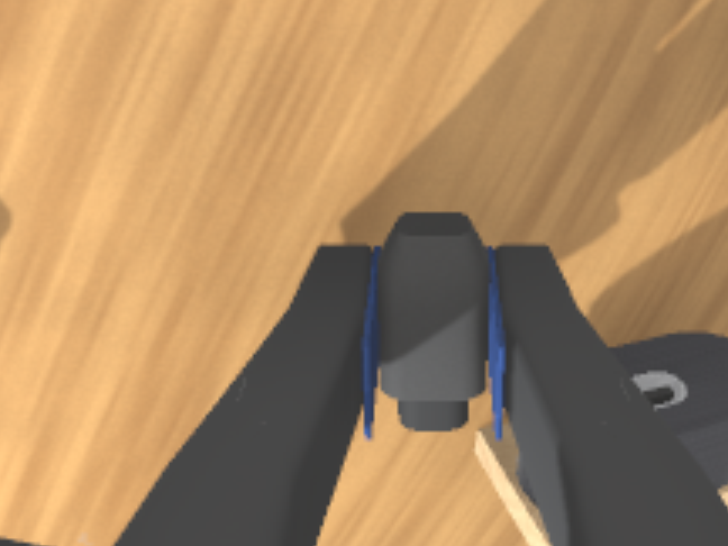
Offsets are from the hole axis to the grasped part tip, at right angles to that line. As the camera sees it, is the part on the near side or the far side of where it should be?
the near side
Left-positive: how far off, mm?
33.0 mm
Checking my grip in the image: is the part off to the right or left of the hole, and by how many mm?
Left, 33.0 mm
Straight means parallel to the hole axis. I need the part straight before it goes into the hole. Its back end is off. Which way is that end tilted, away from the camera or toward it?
Away from the camera.
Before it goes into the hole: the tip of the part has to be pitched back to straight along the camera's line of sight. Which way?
Away from the lens
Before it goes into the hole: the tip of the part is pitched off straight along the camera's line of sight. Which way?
Toward the lens
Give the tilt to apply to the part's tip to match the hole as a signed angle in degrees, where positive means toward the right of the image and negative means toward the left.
-6.5°
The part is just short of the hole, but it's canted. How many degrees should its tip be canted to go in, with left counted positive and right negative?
+6.5°
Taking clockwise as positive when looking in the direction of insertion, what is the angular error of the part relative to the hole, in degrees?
19.7°
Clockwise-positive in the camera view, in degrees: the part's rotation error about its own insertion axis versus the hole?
19.7°
